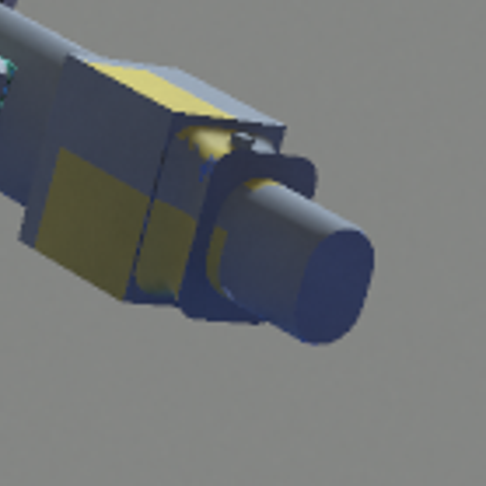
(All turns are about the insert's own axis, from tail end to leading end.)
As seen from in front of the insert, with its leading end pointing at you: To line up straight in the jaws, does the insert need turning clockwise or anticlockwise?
clockwise
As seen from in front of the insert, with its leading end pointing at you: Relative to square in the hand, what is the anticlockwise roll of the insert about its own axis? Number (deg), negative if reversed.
8.2
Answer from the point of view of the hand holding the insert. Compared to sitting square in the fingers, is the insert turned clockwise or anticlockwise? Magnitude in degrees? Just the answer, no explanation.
8.2° clockwise
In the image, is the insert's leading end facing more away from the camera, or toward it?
toward
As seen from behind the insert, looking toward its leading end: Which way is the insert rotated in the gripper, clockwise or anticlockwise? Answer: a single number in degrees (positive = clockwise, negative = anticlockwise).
8.2
